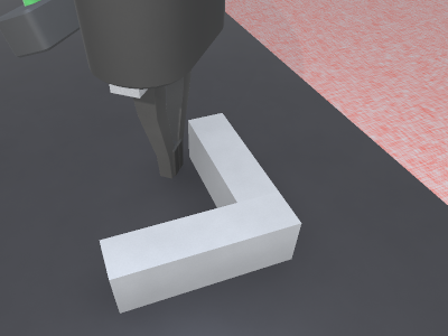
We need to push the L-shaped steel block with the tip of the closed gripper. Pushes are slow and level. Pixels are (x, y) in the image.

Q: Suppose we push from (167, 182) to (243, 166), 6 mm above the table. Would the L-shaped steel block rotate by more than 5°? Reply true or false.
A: true
